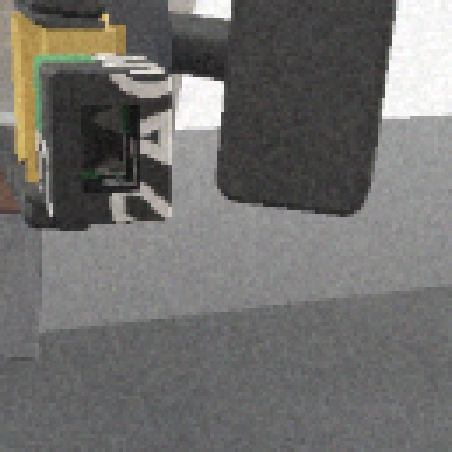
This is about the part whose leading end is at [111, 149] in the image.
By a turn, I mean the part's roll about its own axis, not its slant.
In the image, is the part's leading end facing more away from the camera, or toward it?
Toward
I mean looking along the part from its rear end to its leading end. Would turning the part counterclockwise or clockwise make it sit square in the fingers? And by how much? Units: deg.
5 deg counterclockwise
